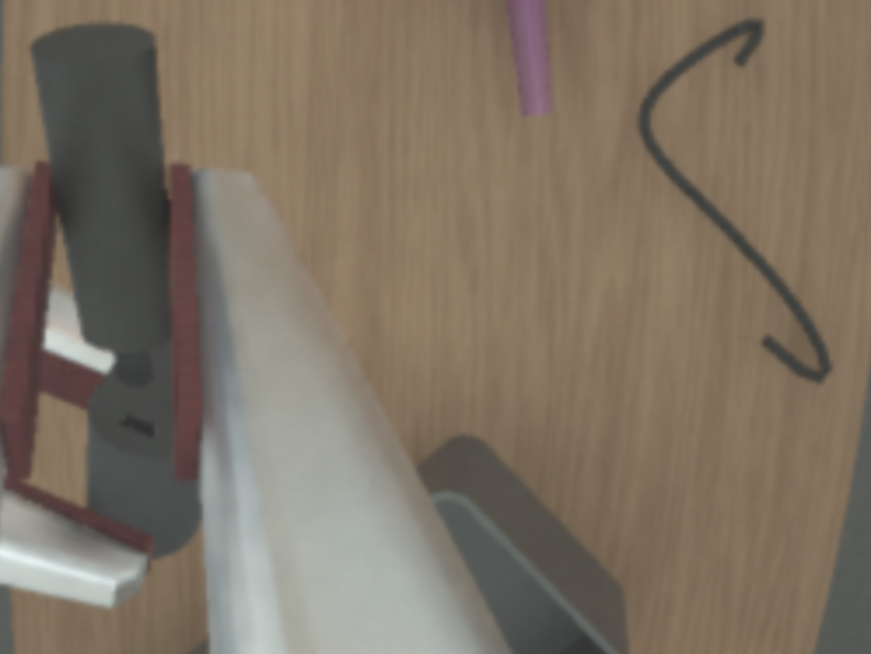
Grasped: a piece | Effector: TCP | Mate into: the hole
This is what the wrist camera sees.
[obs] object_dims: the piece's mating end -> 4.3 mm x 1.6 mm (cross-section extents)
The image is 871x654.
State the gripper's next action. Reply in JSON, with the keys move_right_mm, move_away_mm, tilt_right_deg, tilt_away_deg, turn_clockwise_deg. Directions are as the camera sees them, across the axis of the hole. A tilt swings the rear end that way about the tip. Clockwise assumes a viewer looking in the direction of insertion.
{"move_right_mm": 0.5, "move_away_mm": 1.3, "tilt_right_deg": 7, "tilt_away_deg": 9, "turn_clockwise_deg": 24}
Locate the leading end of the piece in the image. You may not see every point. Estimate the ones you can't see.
[136, 384]
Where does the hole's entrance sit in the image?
[138, 424]
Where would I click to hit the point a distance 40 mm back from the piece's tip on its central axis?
[101, 120]
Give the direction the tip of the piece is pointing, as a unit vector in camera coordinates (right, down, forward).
[0.01, 0.71, 0.70]
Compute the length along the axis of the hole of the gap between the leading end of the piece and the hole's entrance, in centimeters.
0.84 cm
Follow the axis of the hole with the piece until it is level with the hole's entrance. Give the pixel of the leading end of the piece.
[133, 431]
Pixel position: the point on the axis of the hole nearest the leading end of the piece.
[141, 377]
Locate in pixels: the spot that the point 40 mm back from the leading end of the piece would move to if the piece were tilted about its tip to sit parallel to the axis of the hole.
[157, 87]
